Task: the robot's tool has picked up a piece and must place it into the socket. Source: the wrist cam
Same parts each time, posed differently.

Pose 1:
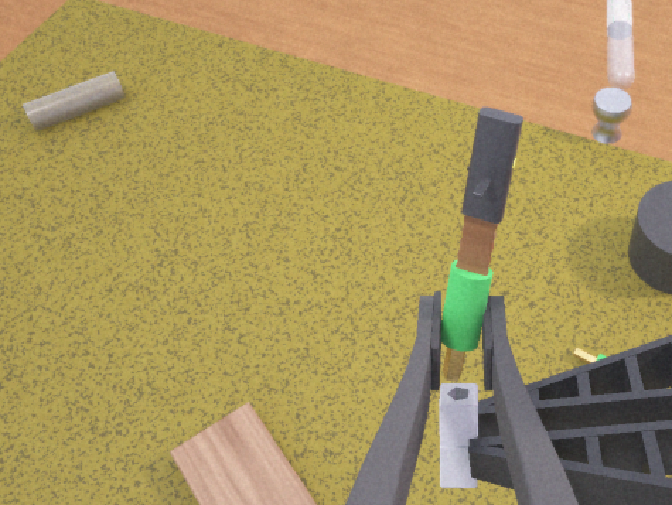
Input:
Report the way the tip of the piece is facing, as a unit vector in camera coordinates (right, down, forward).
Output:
[-0.15, 0.86, 0.49]

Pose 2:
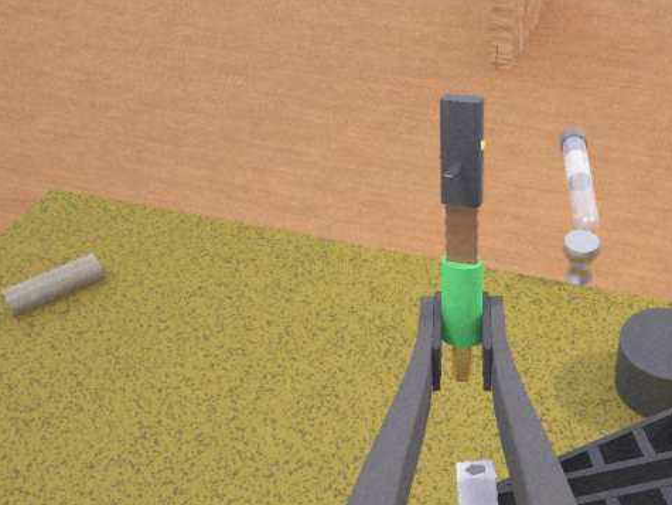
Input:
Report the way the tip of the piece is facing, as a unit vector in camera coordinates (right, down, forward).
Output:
[0.00, 0.91, 0.40]

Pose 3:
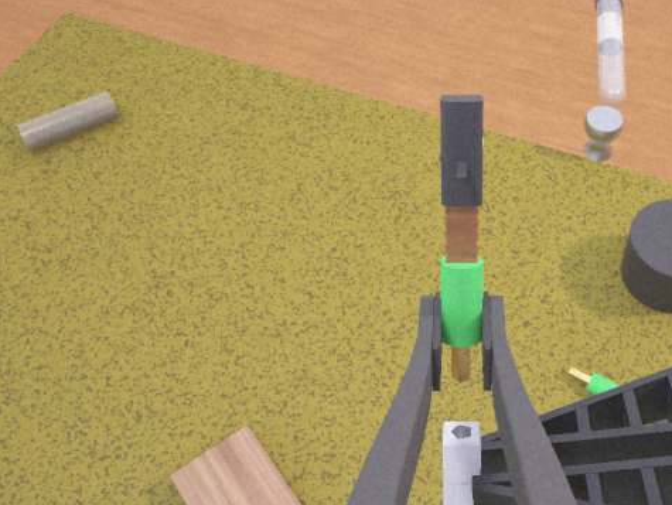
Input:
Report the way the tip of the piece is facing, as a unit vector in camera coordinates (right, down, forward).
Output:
[0.00, 0.91, 0.40]

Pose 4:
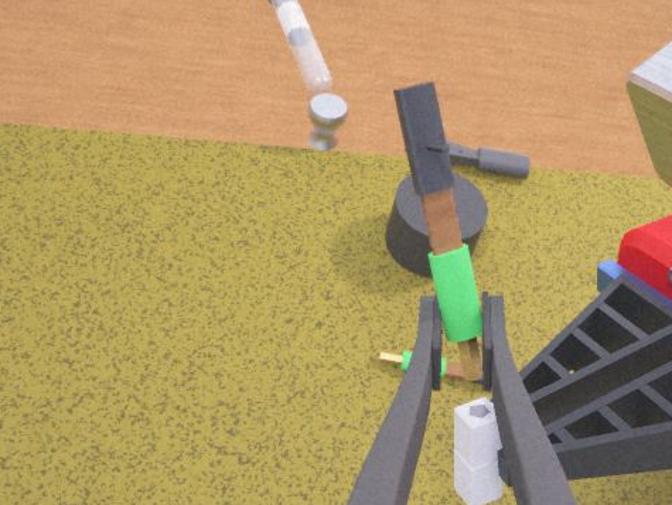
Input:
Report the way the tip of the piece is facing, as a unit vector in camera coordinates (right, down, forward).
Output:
[0.19, 0.96, 0.21]
